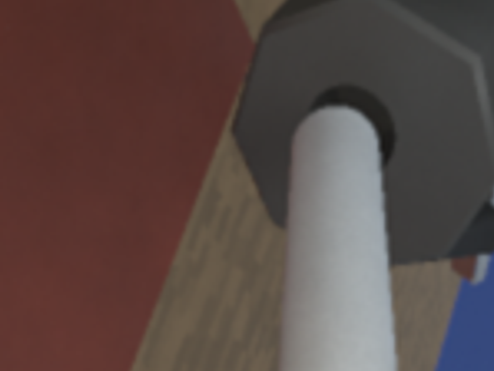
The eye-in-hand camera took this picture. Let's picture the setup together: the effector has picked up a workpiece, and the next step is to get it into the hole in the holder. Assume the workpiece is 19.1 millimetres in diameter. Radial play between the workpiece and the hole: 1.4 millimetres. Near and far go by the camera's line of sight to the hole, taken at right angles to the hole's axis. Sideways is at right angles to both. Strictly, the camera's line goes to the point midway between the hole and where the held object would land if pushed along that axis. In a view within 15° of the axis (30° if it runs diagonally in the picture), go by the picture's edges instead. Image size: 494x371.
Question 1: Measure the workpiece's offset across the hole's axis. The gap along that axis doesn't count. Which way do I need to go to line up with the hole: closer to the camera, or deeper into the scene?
Deeper into the scene.
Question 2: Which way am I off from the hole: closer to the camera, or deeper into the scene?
Closer to the camera.
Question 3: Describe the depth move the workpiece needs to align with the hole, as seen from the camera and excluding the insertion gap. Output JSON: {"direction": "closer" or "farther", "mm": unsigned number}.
{"direction": "farther", "mm": 2.2}
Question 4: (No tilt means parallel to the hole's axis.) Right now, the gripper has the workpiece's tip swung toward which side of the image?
Left
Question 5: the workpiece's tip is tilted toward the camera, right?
no
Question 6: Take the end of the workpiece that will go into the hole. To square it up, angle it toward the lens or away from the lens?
Toward the lens
